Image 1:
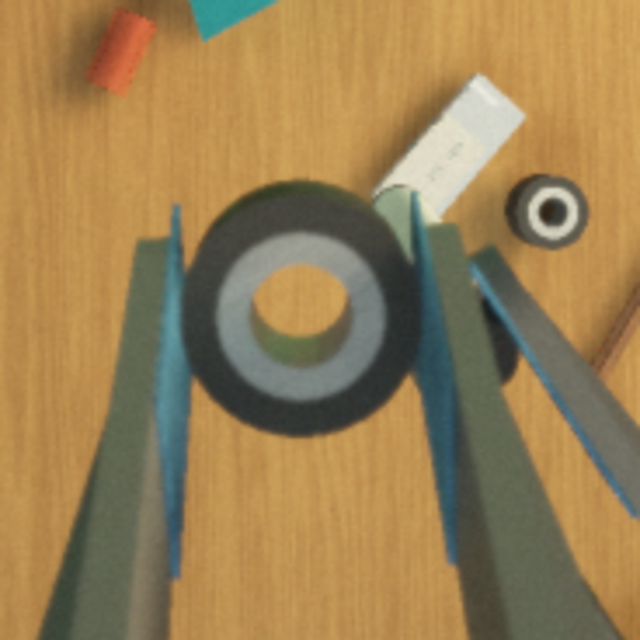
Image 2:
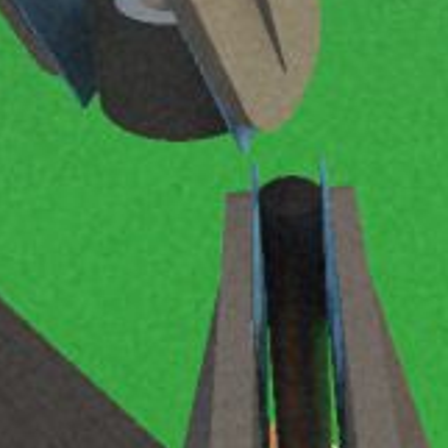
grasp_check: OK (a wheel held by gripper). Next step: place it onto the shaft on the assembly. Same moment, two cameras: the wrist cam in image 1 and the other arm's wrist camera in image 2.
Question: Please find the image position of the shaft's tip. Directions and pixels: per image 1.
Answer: [483, 356]
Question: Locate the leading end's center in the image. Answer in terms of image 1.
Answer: [300, 289]
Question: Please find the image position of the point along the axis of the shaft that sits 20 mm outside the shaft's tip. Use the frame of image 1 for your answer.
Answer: [506, 395]
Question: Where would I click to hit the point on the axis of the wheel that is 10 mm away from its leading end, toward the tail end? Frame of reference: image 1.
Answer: [300, 304]
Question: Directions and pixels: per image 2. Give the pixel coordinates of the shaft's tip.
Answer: [290, 194]
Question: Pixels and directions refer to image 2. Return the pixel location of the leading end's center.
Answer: [190, 93]
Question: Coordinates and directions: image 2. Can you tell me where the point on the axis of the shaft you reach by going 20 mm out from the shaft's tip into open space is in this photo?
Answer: [282, 74]
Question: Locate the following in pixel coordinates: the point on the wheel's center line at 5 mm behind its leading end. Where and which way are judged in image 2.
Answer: [187, 65]
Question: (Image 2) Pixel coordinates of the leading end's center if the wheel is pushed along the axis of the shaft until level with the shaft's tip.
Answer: [192, 119]
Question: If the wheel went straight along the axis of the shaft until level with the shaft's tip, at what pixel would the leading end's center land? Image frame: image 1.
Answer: [299, 282]
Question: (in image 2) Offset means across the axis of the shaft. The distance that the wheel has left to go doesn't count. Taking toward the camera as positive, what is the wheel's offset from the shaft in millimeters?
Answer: -21.6 mm
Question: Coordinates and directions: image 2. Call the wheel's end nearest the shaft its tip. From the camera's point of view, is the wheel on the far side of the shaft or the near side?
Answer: The far side
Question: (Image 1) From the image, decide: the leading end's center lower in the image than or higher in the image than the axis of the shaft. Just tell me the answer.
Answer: higher
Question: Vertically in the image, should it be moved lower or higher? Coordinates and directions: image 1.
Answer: Lower
